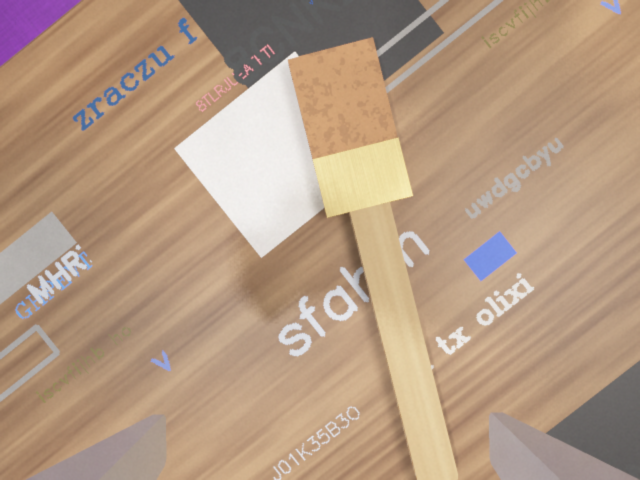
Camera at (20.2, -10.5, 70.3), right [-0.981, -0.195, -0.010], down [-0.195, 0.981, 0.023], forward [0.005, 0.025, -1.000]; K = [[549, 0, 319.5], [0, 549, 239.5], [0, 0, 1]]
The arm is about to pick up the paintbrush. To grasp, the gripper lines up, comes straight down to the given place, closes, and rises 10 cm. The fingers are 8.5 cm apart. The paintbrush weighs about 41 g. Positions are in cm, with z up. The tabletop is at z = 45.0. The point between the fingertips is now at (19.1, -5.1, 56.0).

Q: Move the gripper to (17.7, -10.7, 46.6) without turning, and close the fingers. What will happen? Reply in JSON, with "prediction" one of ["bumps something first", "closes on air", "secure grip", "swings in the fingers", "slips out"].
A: {"prediction": "closes on air"}

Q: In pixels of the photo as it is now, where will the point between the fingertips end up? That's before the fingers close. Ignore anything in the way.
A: (383, 234)

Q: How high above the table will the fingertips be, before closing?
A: 1.6 cm
